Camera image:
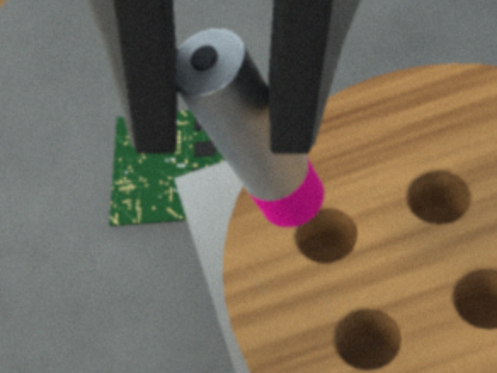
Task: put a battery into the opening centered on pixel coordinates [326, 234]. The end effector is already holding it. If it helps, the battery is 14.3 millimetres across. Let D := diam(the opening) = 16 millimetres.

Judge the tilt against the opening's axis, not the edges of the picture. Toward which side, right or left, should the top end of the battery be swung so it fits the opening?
right
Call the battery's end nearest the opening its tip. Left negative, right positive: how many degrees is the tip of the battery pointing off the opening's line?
12°
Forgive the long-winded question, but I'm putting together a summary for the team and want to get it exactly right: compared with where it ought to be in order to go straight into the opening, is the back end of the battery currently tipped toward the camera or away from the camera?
Away
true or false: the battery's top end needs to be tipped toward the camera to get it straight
true
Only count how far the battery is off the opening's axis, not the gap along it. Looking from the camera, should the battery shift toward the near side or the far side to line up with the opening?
Far side
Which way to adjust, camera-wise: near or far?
Far.
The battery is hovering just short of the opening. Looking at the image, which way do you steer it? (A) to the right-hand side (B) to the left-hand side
A
